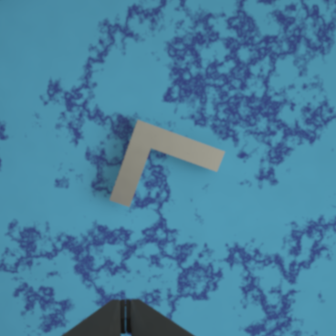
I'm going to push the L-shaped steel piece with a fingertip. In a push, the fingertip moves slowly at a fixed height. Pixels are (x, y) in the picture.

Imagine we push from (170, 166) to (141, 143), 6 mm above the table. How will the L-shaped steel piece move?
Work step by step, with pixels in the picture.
In the picture, it goes mostly left.
The center of mass is at (157, 157).
The push's line passes through the center of mass.
Pushing left, through the center of mass, slides it with almost no turn.
Answer: It slides along with almost no turn.
